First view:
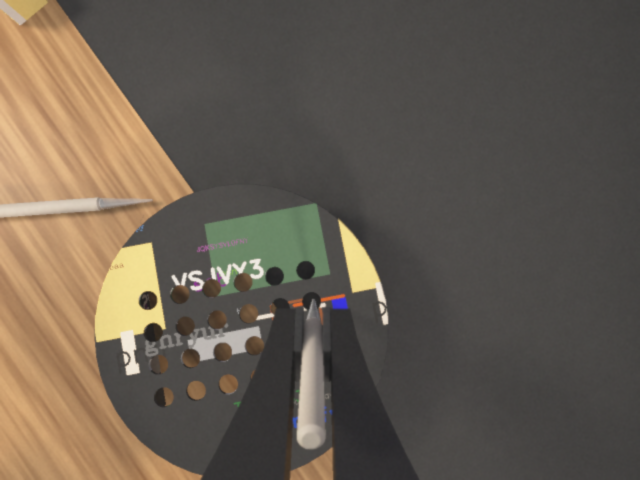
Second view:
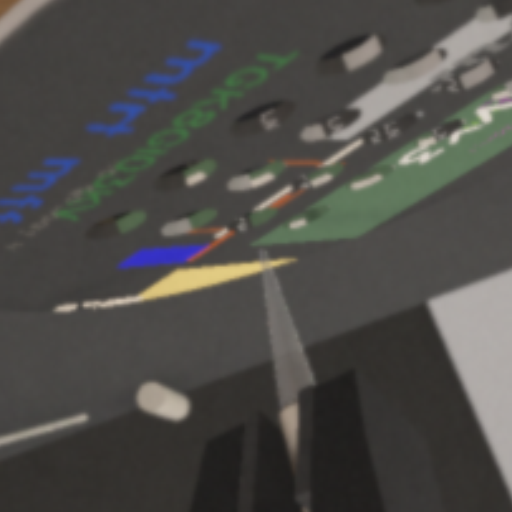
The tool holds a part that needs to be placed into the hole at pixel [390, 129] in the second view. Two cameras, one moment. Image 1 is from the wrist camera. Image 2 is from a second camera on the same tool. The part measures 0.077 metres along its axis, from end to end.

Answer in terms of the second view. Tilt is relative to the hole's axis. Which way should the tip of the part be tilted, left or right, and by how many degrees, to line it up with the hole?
Left, 6 degrees

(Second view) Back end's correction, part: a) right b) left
a

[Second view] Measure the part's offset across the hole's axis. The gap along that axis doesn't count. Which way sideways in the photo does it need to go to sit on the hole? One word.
right

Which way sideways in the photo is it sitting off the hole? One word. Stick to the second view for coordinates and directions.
left

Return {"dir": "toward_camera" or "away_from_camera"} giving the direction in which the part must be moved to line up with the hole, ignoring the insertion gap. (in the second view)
{"dir": "toward_camera"}

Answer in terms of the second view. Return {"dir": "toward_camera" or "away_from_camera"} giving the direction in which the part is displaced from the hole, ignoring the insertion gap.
{"dir": "away_from_camera"}

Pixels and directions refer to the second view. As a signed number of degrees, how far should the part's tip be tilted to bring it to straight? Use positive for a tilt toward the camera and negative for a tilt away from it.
+15°

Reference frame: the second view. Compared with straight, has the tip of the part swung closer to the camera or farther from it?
farther
